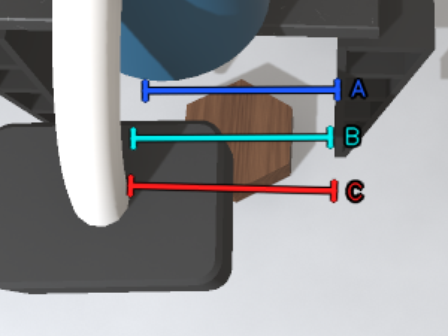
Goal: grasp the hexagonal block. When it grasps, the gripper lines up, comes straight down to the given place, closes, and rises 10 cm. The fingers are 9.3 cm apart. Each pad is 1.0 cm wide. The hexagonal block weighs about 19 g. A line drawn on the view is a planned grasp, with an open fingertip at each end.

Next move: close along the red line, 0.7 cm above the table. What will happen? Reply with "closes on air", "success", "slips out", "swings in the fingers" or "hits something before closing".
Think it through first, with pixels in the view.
Open fingertips: (130, 185) and (334, 190)
Way in: clear.
The fingers overlap it by 0.8 cm from their tips.
They meet a corner or a slope.
That's too steep for friction to hold.
Answer: slips out
